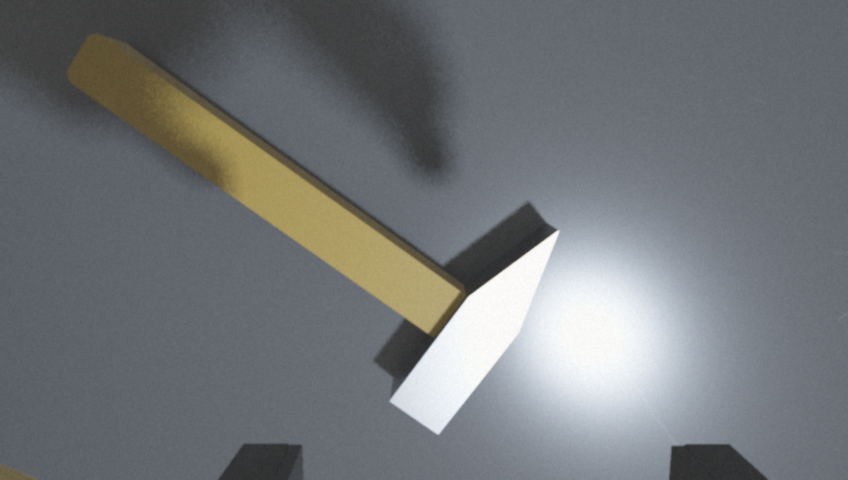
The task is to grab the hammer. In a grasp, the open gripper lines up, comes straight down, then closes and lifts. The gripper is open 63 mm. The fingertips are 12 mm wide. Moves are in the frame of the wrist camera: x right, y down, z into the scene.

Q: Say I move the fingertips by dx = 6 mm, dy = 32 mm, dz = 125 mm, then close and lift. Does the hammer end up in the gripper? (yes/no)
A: no

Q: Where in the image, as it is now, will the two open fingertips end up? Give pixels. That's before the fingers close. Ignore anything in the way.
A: (386, 428) and (549, 428)

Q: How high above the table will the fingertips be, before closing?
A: 7 mm
